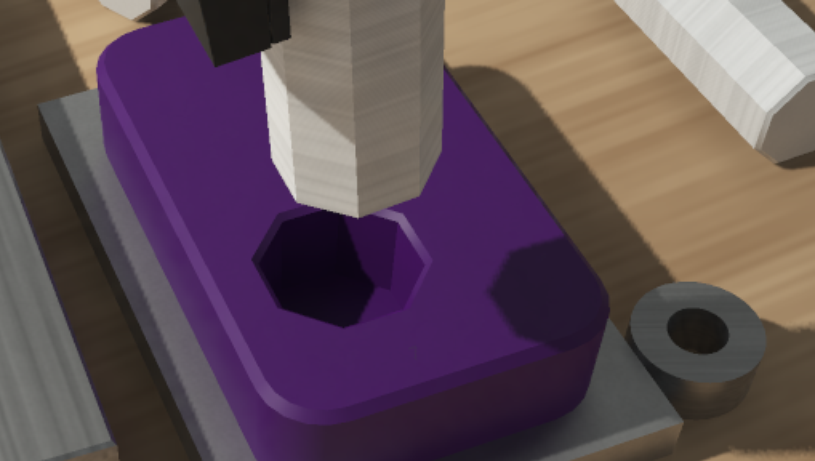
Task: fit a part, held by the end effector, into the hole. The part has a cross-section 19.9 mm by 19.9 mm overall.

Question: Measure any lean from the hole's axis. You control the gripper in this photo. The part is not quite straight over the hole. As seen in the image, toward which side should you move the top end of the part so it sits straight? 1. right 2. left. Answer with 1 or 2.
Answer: 1
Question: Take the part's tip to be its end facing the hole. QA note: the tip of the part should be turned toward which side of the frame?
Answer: Left
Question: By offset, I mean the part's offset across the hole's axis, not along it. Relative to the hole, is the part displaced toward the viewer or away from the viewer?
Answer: Toward the viewer
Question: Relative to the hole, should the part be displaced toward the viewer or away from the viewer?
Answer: Away from the viewer
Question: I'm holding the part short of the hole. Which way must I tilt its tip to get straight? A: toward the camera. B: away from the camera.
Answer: A
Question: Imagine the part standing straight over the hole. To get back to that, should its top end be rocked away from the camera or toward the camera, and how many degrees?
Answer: Away from the camera, 2.2 degrees.
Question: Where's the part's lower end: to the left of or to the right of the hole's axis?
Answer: Right
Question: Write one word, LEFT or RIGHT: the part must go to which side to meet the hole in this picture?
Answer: LEFT
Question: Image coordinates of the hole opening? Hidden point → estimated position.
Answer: (341, 259)
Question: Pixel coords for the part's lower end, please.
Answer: (356, 159)
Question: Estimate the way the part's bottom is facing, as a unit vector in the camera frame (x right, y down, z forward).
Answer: [0.12, 0.59, 0.80]
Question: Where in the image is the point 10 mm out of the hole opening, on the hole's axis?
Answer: (344, 211)
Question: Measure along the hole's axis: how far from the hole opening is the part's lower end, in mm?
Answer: 29.1 mm
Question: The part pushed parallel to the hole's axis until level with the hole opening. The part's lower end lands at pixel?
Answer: (345, 308)
